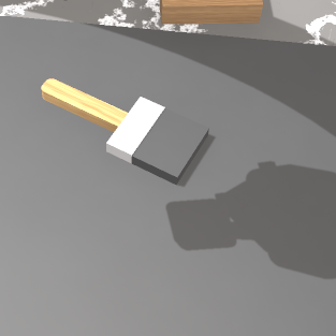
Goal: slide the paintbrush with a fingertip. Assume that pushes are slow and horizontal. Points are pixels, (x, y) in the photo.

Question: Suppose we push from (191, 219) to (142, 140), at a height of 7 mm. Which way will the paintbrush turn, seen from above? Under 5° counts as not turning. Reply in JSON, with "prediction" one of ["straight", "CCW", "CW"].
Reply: {"prediction": "CCW"}
